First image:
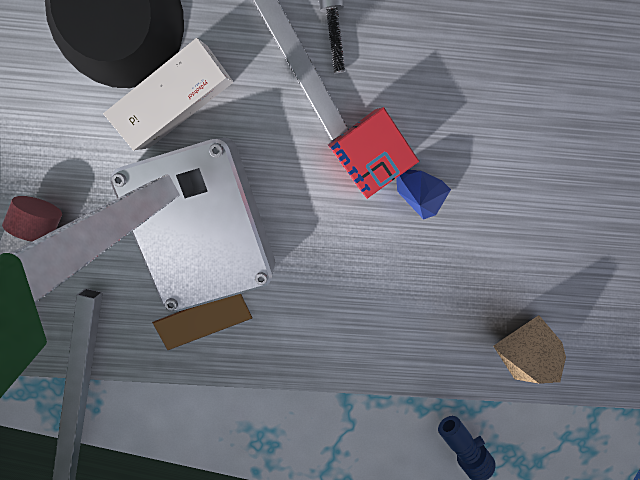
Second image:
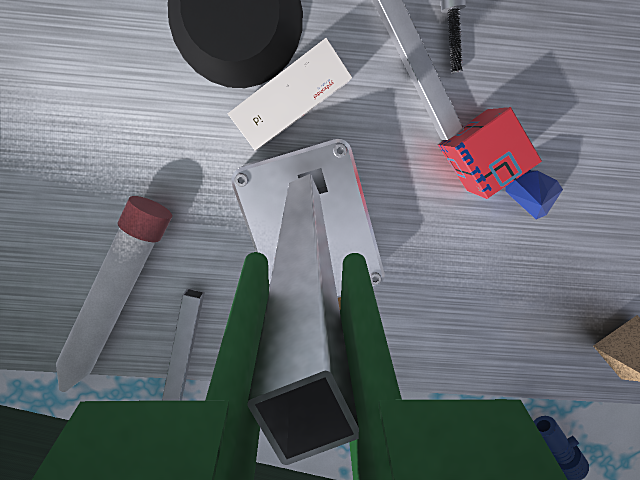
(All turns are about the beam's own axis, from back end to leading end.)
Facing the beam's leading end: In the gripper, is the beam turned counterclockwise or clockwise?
Clockwise
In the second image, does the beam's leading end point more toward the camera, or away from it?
Away
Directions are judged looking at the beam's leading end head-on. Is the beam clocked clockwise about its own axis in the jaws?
Yes
